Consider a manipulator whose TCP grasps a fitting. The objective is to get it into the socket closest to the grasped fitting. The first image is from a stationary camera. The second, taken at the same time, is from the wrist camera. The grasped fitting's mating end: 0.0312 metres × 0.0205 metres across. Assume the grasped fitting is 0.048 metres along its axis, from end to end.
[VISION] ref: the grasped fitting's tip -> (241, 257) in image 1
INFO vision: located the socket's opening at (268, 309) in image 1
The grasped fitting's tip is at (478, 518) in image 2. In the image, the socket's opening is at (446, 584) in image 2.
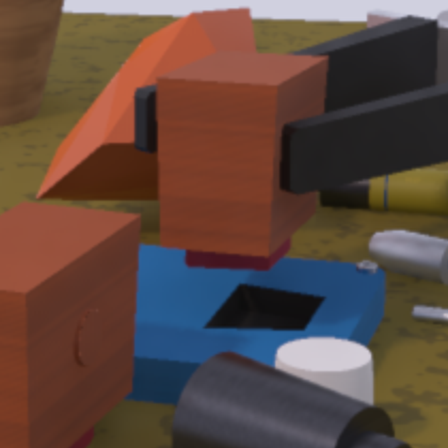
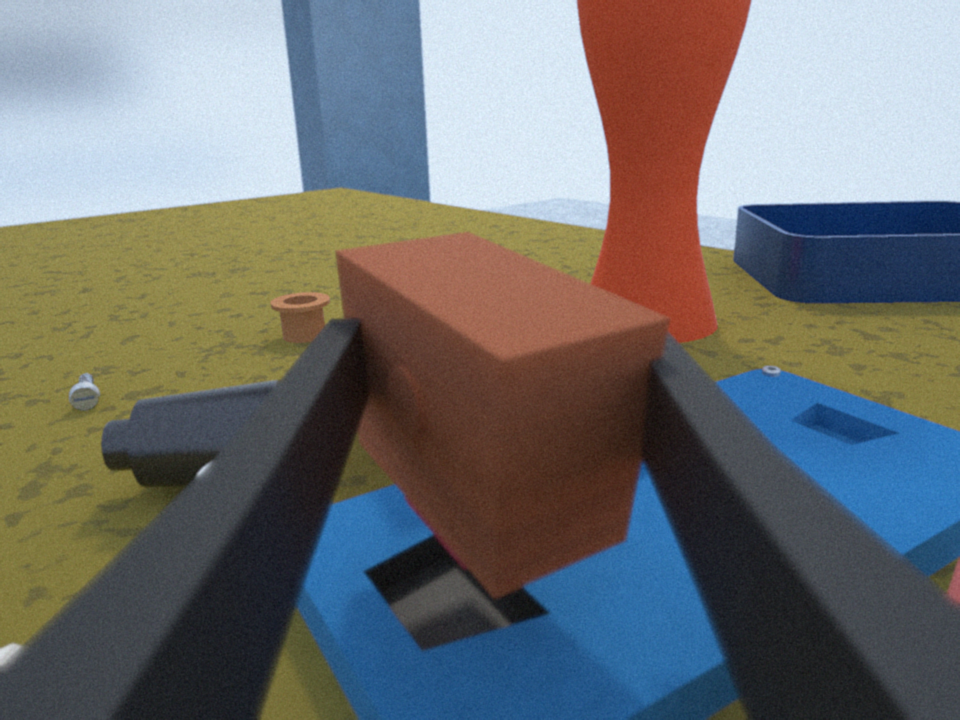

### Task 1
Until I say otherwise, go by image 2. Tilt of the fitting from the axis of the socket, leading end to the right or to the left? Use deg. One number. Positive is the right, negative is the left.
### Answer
-2

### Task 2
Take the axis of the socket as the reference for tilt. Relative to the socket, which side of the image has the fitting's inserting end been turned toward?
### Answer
Left

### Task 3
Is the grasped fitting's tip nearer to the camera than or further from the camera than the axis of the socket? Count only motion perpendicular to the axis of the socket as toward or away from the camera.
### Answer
further

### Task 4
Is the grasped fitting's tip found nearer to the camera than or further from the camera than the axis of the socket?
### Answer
further

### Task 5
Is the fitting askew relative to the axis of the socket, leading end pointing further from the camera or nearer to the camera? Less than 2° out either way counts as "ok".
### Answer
further

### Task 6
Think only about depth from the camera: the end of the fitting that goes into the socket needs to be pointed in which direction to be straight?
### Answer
Toward the camera
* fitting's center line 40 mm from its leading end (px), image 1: (245, 100)
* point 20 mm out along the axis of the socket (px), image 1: (269, 233)
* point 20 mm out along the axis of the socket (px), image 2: (441, 496)
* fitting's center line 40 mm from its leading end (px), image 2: (480, 327)
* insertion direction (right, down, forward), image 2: [0.03, 0.94, 0.34]
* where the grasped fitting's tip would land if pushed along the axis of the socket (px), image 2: (480, 573)
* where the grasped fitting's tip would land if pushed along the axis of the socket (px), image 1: (240, 305)
